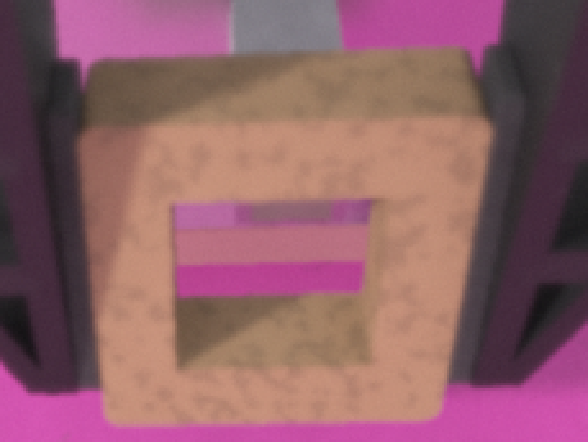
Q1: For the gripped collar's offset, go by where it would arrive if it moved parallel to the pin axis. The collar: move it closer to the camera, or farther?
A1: Closer
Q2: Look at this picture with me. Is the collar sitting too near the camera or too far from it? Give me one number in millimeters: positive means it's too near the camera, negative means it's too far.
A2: -1 mm
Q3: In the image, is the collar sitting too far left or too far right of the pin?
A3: Left
